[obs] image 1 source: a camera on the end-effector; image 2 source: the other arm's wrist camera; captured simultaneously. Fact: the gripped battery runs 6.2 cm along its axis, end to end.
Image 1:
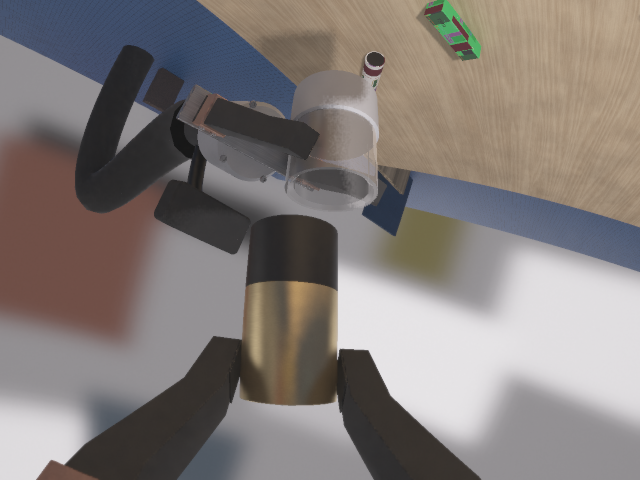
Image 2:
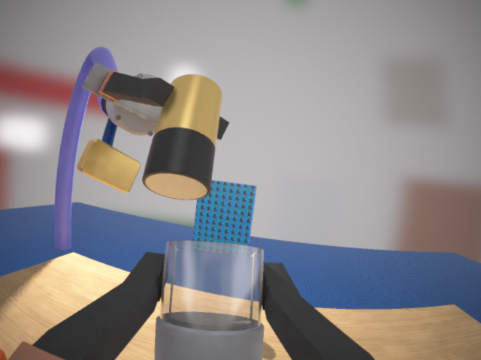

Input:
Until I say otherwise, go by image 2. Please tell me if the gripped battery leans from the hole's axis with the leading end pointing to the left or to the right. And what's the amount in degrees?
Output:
1 degree left

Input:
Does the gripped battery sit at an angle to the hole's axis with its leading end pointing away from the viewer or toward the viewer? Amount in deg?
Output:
3 degrees toward

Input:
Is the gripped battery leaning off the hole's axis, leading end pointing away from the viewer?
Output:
No

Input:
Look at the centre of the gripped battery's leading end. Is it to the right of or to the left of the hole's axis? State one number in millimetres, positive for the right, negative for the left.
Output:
-20.6

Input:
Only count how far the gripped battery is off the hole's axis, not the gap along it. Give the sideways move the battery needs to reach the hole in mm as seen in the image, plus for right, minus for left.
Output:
+20.6 mm

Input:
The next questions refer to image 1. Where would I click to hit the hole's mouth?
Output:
(331, 192)

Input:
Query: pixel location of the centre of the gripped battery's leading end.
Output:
(294, 232)

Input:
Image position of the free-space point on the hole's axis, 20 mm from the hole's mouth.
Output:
(329, 233)

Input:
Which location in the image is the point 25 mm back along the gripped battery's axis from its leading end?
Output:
(291, 297)

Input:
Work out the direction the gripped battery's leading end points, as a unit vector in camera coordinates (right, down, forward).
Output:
[0.02, -0.93, 0.37]

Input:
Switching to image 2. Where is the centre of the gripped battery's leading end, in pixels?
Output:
(175, 187)

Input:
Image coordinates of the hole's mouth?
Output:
(215, 248)

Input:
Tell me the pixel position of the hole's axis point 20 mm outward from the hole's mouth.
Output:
(218, 205)

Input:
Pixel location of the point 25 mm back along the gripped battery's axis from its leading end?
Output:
(184, 143)

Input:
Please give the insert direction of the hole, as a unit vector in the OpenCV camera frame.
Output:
[-0.05, 0.92, -0.39]

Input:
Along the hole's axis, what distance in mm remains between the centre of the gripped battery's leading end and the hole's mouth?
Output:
26.8 mm

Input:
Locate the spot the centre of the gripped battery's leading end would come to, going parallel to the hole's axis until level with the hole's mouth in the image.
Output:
(168, 244)

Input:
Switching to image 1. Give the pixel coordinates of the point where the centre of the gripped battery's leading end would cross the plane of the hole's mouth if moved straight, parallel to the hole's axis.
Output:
(300, 172)
